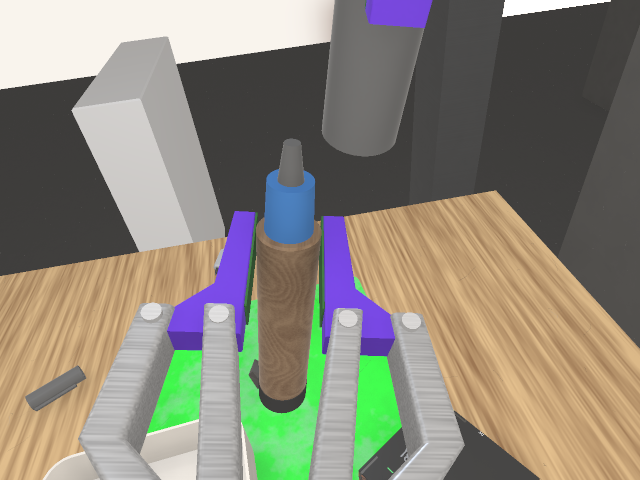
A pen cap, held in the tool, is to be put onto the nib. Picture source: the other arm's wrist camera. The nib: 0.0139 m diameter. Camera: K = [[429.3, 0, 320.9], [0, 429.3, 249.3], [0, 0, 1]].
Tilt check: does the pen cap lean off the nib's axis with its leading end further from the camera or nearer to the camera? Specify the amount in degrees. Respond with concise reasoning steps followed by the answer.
Leading end at (358,134)
20 mm back along its center line: (373,51)
If it were straight, that would be at (371,45)
The difference has a component of 4.3 px nearer to the camera
At about 1.33 px/mm, that's 4.3 / 1.33 = 3.2 mm
Its tail end leans asin(3.2 / 20) = 9° that way, so its leading end points further from the camera
=> 9 degrees further

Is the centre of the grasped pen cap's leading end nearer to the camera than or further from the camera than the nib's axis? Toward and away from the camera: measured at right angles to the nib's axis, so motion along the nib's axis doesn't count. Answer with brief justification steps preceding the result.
Leading end at (358,134), nib at (292,142)
Gap along the axis ≈ 2.8 mm
Pushed straight on, it lands at (357,144)
Its miss has a component of 3.8 px further from the camera
Scale that way ≈ 1.84 px/mm
Offset = 3.8 / 1.84 = 2.1 mm
=> further

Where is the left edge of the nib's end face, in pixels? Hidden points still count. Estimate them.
(283,141)

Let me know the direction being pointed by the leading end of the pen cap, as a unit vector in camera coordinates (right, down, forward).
[-0.09, 0.65, 0.75]
